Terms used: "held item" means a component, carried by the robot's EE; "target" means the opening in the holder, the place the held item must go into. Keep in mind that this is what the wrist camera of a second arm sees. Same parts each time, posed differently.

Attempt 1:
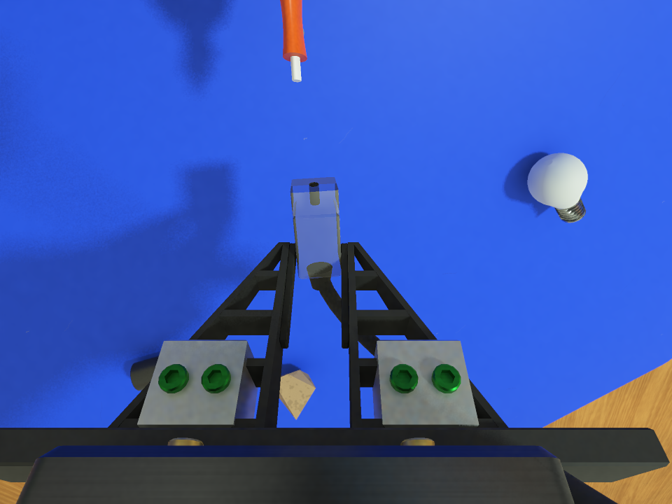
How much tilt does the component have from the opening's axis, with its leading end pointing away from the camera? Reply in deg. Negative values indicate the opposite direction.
-8
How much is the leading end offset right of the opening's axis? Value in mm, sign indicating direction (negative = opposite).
-2.3
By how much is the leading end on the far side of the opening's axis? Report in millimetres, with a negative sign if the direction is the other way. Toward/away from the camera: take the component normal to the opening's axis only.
2.6
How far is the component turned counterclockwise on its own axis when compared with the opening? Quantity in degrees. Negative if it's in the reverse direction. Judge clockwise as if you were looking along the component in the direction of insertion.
-9
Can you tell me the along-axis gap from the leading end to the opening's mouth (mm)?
24.3

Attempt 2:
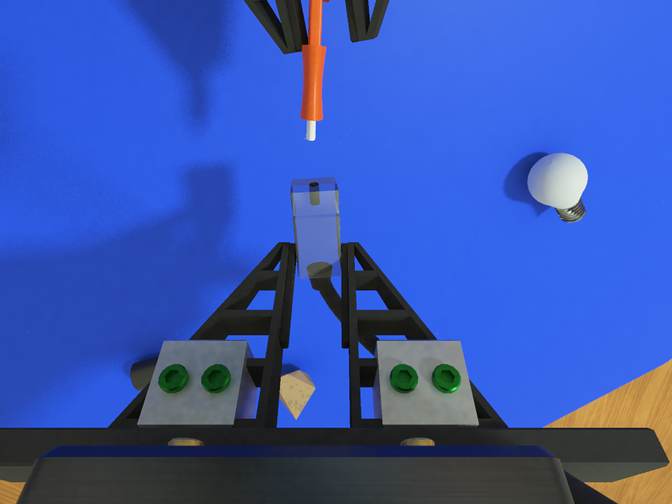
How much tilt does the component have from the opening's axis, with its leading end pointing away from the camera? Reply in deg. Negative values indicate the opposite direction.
2
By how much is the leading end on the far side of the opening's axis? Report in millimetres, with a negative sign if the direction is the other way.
-2.3
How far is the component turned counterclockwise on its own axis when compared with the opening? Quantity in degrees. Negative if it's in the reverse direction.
2
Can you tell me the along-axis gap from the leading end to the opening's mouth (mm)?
11.6

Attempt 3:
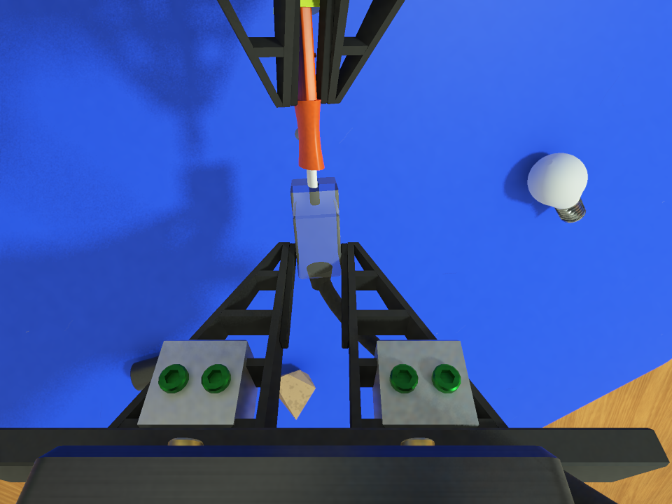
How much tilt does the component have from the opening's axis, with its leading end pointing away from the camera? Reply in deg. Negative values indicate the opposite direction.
0
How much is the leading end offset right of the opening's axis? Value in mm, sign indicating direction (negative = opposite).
-0.3
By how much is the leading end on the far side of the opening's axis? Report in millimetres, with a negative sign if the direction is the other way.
-5.3
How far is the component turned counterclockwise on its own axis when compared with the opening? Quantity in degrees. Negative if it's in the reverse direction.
18
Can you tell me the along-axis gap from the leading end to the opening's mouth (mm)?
1.0
